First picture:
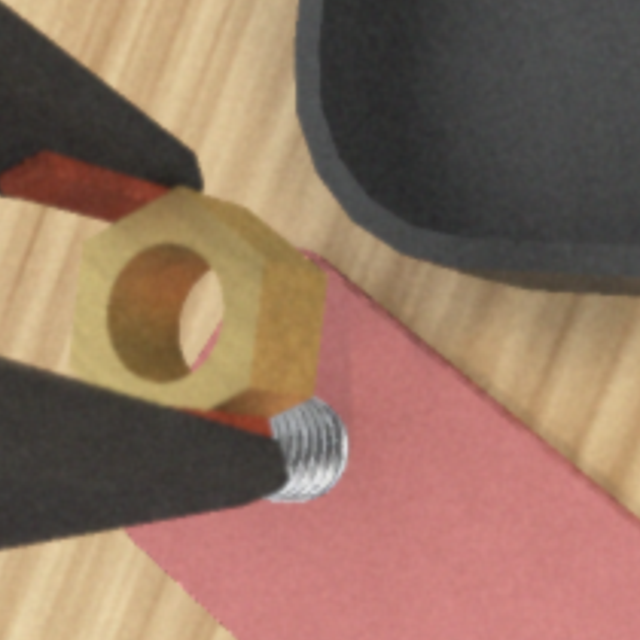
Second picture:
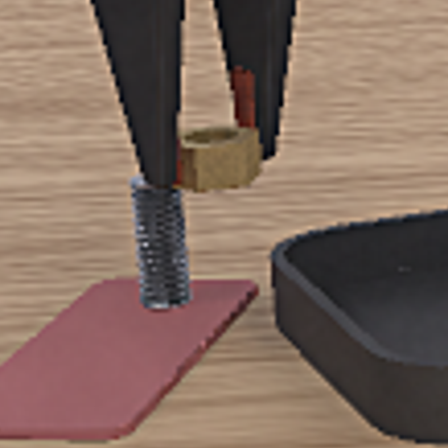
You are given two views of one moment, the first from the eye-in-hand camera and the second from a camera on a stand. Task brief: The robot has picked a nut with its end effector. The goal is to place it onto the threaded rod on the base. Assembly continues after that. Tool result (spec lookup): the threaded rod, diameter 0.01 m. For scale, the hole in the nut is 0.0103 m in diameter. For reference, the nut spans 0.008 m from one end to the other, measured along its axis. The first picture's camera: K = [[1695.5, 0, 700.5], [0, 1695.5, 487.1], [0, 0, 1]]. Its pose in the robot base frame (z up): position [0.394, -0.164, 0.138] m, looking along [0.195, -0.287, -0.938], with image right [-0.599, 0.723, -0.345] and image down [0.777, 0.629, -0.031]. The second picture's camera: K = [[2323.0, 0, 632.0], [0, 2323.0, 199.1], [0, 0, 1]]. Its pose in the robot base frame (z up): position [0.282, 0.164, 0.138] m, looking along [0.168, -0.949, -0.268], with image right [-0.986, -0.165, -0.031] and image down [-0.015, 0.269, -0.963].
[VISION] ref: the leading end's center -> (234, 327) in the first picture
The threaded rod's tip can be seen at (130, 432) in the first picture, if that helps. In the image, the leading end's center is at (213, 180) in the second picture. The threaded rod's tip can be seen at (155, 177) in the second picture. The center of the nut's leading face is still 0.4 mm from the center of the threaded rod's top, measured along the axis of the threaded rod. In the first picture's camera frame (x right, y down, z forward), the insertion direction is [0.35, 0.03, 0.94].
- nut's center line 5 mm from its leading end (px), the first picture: (194, 319)
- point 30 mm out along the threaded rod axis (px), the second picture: (141, 21)
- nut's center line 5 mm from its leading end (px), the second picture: (211, 154)
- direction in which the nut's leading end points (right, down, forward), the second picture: [0.03, 0.96, 0.27]
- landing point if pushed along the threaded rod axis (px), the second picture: (213, 182)
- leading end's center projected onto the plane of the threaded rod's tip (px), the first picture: (237, 327)
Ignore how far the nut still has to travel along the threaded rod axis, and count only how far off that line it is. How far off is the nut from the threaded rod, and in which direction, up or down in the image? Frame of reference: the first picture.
9 mm up
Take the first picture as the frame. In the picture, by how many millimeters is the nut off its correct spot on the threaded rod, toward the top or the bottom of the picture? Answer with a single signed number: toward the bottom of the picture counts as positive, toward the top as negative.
-9 mm
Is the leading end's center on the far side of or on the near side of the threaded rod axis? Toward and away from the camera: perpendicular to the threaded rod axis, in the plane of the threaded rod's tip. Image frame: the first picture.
near side
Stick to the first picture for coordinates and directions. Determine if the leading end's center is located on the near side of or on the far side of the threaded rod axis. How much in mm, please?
near side, 9 mm
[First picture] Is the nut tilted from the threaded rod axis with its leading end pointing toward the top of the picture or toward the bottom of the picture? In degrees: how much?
0°
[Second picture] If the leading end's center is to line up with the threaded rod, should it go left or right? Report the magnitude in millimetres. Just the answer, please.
left, 11 mm
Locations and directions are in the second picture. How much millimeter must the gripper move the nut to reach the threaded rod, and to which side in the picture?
11 mm to the left
